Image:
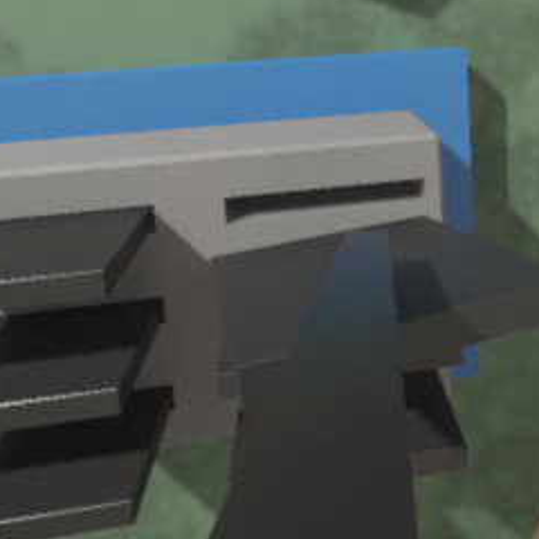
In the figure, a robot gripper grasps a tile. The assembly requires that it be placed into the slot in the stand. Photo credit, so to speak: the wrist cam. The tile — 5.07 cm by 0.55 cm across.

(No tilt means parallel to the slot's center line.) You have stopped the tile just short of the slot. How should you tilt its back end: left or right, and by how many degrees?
Left, 13°

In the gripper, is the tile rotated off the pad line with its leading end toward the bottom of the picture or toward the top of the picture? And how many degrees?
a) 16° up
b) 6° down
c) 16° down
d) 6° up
c

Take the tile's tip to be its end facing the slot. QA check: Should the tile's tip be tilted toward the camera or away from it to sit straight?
The tip should be tilted 9° toward the camera.

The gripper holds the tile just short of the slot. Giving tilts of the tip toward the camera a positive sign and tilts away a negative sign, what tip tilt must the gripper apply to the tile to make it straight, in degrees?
+9°

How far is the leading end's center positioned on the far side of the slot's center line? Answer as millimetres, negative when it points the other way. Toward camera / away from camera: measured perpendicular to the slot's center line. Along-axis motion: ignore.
+4.9

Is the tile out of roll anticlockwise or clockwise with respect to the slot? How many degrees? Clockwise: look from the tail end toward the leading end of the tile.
1° anticlockwise

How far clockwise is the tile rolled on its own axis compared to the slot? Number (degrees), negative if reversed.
-1

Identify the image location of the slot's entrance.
[327, 200]

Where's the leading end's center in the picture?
[325, 246]

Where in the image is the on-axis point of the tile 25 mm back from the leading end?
[359, 276]

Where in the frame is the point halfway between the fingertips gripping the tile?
[370, 277]

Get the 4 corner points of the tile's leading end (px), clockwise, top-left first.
[210, 256], [422, 214], [425, 237], [213, 282]

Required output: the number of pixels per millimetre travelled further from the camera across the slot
3.7

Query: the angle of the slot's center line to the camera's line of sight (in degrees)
20

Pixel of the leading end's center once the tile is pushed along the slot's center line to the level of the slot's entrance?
[322, 219]

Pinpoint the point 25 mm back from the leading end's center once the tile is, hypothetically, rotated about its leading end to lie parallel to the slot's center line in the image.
[332, 304]

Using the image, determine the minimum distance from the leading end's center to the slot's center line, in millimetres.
5.3
